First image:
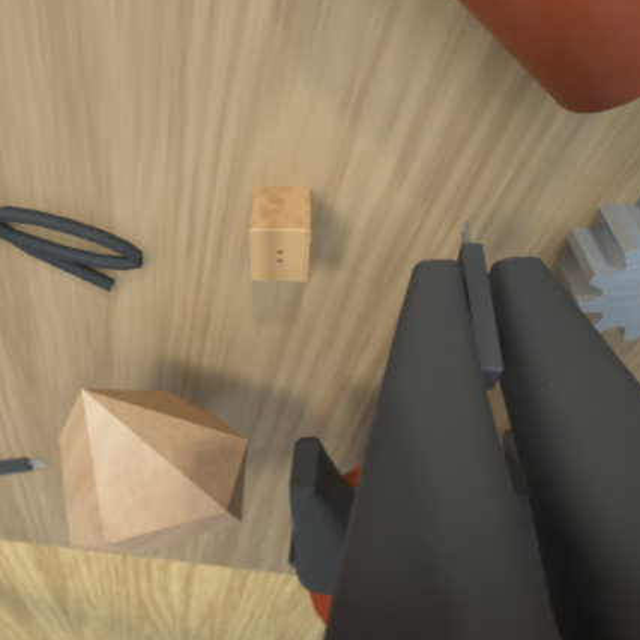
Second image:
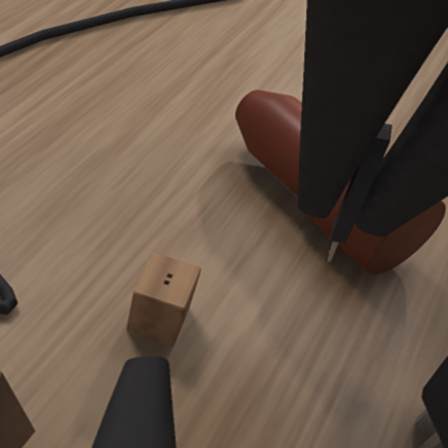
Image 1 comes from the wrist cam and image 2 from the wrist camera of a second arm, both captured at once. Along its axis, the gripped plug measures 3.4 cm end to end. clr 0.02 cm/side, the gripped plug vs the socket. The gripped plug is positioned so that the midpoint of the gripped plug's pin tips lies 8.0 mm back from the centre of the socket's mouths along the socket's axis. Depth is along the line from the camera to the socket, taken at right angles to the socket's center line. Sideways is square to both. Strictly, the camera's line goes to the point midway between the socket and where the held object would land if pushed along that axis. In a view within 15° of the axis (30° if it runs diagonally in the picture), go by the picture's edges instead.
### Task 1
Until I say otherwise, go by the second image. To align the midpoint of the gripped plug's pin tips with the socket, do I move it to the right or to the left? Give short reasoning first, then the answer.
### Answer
Tip at (329, 256), socket at (168, 279)
Gap along the axis ≈ 8.0 mm
Pushed straight in, it lands at (317, 279)
Its miss has a component of 138.6 px to the right
Scale that way ≈ 4.04 px/mm
Offset = 138.6 / 4.04 = 34.3 mm
So: left
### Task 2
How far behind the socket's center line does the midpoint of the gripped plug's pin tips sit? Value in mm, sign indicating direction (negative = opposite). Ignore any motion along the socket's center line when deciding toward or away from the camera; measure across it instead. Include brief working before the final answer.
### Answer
The second image: tip at (329, 256), socket at (168, 279)
The first image: tip at (464, 227), socket at (280, 257)
Let g be the gap along the axis, d the offset away from the second image's camera, and s the offset to the right in the second image
s ≈ 34.3 mm
In the second image it looks 13.9 mm out along the axis: 0.71 g + 0.69 d - 0.11 s = 13.9
In the first image it looks -7.0 mm out along the axis: 0.69 g - 0.72 d = -7.0
Solving: g = 8.0 mm, d = 17.4 mm
So: 17.4
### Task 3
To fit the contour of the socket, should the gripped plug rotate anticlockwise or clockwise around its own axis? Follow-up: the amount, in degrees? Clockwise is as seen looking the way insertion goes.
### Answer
clockwise, 2 deg
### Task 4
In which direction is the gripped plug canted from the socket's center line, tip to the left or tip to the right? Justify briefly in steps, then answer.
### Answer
Tip at (329, 256)
30 mm back along its center line: (375, 147)
If it were straight, that would be at (389, 147)
The difference has a component of 13.8 px to the left
At about 5.21 px/mm, that's 13.8 / 5.21 = 2.6 mm
Its tail end leans asin(2.6 / 30) = 5° that way, so its tip points to the right
So: right
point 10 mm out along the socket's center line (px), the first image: (279, 290)
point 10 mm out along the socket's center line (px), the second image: (175, 249)
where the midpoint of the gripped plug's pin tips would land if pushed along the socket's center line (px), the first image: (456, 201)
